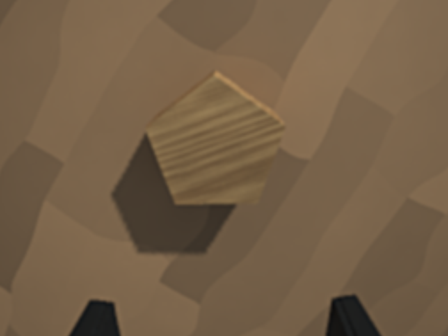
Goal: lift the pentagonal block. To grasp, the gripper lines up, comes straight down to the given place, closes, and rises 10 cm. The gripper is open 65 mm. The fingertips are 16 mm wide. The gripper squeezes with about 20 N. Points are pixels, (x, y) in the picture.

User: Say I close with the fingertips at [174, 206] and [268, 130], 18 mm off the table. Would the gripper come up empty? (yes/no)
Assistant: yes
